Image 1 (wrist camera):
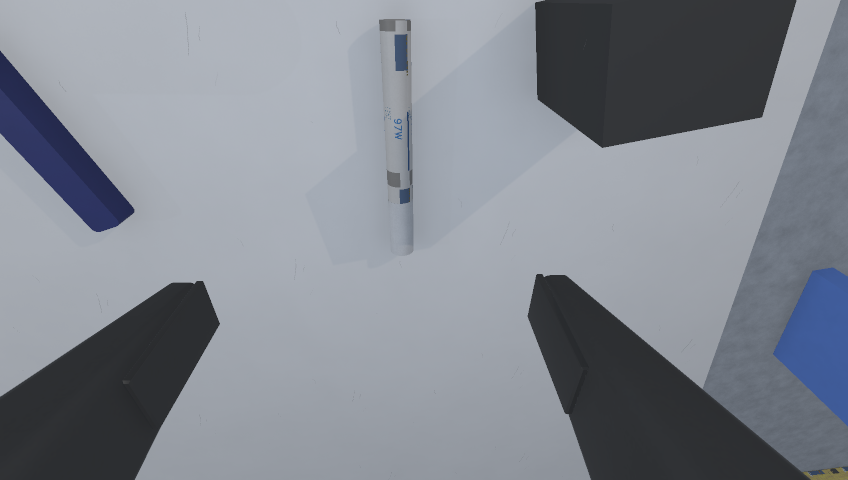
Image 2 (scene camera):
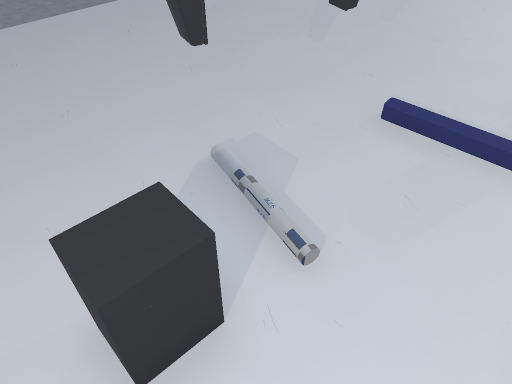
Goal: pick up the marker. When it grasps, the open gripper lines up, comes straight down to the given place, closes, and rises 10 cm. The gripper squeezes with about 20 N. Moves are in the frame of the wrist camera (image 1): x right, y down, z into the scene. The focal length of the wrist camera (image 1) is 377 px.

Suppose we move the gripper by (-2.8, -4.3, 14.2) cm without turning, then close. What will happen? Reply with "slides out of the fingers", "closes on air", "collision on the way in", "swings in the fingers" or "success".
success

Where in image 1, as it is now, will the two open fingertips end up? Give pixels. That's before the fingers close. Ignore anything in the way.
(291, 199) and (427, 198)
